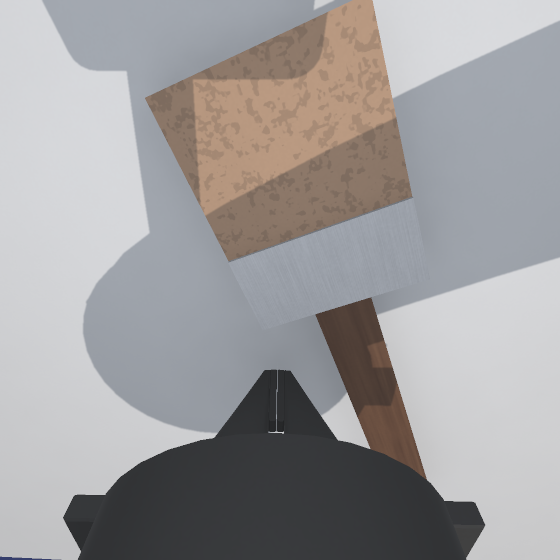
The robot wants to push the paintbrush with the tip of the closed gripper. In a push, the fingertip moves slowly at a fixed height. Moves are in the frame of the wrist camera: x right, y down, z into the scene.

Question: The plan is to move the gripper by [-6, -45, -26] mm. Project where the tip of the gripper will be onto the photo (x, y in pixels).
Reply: [257, 251]

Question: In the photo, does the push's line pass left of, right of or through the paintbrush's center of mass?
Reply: Left of it

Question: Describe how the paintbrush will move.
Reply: It slides, and turns clockwise by about 10° (seen from above).

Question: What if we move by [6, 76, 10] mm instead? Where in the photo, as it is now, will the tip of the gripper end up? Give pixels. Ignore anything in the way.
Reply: [291, 553]

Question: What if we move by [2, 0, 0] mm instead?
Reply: [282, 375]

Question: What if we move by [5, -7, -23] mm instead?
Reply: [291, 371]
